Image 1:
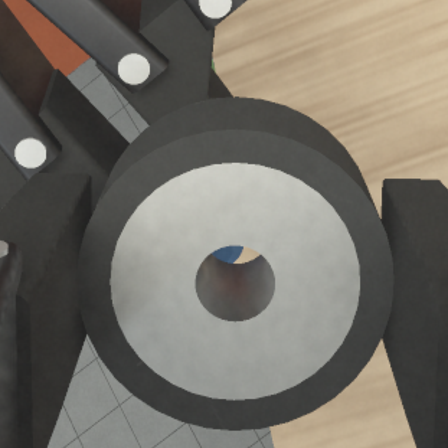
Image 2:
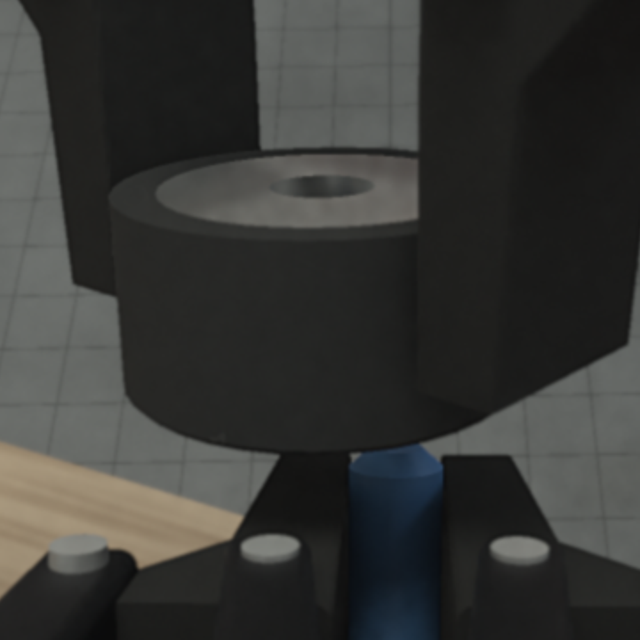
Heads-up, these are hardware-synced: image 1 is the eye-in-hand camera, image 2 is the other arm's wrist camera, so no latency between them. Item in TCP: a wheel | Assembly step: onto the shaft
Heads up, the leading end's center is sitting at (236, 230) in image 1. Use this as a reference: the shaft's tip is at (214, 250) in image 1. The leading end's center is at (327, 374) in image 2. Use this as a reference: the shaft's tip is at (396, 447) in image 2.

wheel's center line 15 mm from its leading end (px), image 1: (235, 271)
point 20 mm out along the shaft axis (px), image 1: (228, 329)
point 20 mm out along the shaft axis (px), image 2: (398, 252)
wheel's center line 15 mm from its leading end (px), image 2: (323, 225)
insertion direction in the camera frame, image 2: [-0.01, 1.00, 0.09]
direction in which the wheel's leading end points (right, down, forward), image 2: [0.00, 0.96, 0.29]
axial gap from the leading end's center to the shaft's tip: 8.2 mm
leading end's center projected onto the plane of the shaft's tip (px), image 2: (326, 457)
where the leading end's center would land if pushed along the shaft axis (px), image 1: (229, 202)
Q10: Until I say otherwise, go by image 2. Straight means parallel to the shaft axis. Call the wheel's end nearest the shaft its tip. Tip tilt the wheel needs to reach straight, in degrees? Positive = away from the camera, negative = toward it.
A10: -12°
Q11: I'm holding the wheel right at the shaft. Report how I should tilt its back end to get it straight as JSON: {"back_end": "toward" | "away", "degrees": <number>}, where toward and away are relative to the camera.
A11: {"back_end": "away", "degrees": 12}
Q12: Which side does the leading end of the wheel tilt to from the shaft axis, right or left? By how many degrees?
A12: right, 1 degree
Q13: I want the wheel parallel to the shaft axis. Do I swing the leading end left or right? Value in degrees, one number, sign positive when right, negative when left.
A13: -1
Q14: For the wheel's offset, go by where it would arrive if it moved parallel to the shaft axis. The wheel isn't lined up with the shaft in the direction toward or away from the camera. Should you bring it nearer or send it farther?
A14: Farther
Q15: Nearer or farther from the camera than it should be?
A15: nearer
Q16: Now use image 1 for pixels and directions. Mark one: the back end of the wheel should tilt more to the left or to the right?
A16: right
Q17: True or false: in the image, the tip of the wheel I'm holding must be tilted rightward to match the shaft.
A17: False
